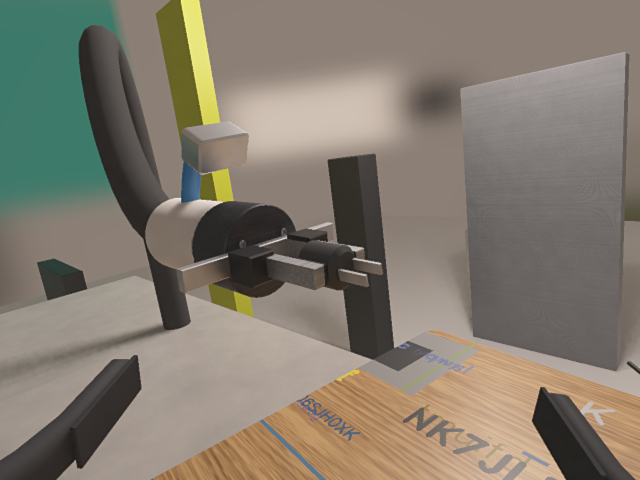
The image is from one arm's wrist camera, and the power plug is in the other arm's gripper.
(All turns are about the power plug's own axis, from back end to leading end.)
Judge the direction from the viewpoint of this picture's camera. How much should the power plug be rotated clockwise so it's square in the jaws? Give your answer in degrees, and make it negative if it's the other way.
11
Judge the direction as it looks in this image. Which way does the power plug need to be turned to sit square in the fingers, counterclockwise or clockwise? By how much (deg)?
clockwise, 11°
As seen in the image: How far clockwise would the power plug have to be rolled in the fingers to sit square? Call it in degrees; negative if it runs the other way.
11
